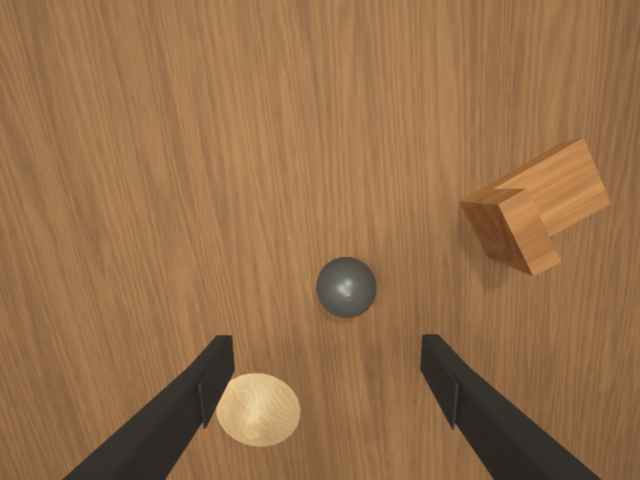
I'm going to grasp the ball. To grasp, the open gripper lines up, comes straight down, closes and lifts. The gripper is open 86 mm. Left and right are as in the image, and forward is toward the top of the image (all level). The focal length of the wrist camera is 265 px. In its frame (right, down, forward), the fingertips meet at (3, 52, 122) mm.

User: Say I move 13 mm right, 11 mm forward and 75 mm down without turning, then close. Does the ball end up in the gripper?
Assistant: Yes.

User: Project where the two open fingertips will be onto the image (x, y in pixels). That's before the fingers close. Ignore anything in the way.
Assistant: (285, 277) and (403, 275)
